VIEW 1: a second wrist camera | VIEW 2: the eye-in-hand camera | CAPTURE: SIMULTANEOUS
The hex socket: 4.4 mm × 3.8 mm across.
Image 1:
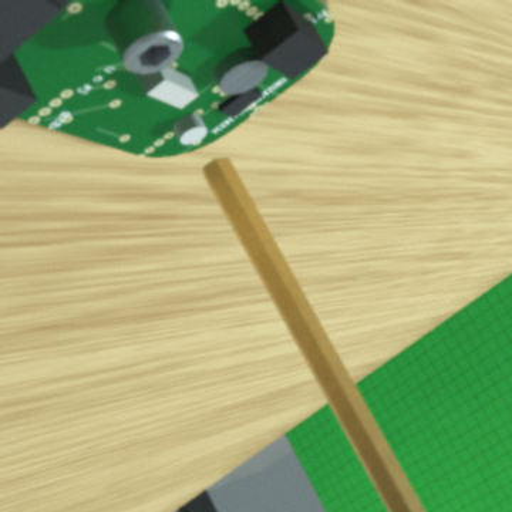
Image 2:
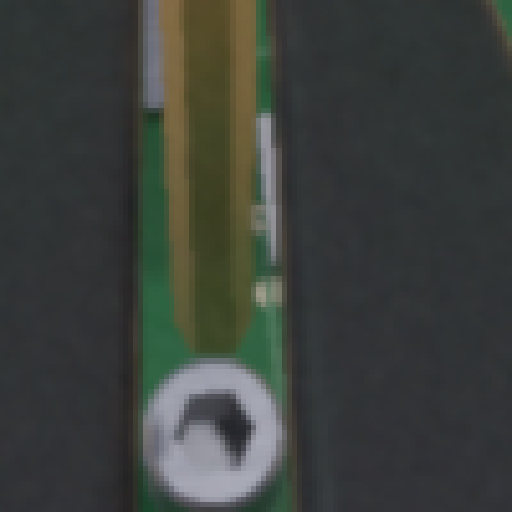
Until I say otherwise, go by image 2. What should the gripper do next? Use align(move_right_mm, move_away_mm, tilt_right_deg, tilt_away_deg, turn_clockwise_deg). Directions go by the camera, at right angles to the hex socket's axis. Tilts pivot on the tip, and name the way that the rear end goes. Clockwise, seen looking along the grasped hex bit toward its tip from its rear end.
align(-0.1, -0.5, 0, -1, -5)
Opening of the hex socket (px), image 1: [155, 55]
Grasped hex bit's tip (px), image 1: [215, 165]
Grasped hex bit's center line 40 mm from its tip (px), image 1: [378, 461]
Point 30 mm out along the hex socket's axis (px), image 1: [270, 268]
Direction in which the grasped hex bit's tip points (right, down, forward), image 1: [-0.49, -0.86, 0.11]
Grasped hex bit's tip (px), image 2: [213, 320]
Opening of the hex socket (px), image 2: [214, 431]
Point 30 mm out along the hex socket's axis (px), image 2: [210, 223]
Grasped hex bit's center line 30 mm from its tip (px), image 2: [208, 59]
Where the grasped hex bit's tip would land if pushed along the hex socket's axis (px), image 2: [215, 421]
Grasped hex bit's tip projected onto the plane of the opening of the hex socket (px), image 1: [156, 57]
